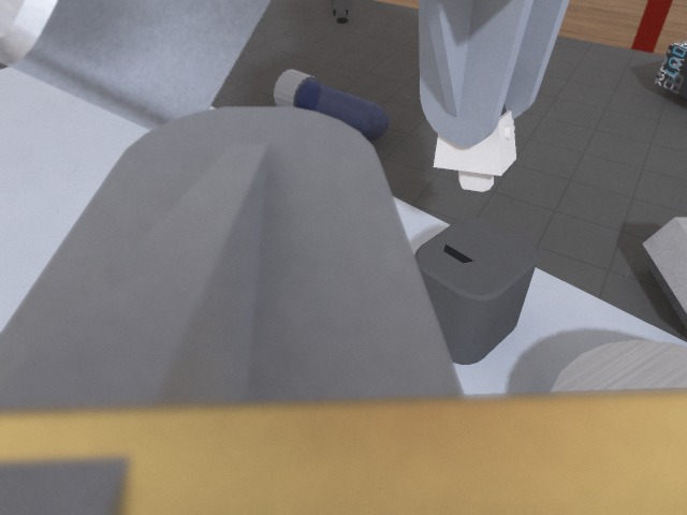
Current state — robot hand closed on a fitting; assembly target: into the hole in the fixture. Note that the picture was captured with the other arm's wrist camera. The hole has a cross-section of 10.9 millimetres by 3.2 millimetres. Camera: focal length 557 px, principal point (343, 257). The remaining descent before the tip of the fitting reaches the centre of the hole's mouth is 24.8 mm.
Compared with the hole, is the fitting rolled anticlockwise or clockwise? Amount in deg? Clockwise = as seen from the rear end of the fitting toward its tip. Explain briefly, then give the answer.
Across its tip, its midline runs from (460, 187) to (487, 190)
Matched to the hole, that would run from (462, 185) to (486, 192)
So it's rolled about 15° anticlockwise
=> 15° anticlockwise
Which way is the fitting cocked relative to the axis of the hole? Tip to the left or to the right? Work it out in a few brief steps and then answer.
Tip at (473, 188)
10 mm back along its center line: (475, 153)
If it were straight, that would be at (480, 156)
The difference has a component of 5.6 px to the left
At about 3.92 px/mm, that's 5.6 / 3.92 = 1.4 mm
Its rear end leans asin(1.4 / 10) = 8° that way, so its tip points to the right
=> right
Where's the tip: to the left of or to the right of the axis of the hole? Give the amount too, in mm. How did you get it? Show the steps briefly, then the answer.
Tip at (473, 188), hole at (456, 254)
Gap along the axis ≈ 24.8 mm
Pushed straight in, it lands at (460, 257)
Its miss has a component of 4.4 px to the right
Scale that way ≈ 3.39 px/mm
Offset = 4.4 / 3.39 = 1.3 mm
=> 1.3 mm right
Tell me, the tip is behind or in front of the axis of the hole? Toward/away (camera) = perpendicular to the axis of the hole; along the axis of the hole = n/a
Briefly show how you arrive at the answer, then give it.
Tip at (473, 188), hole at (456, 254)
Gap along the axis ≈ 24.8 mm
Pushed straight in, it lands at (460, 257)
Its miss has a component of 1.8 px toward the viewer
Scale that way ≈ 2.16 px/mm
Offset = 1.8 / 2.16 = 0.8 mm
=> in front
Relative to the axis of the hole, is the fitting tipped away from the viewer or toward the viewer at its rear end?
away
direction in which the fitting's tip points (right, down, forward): [0.08, 0.87, 0.49]
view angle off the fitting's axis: 67°
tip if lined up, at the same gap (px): (469, 186)
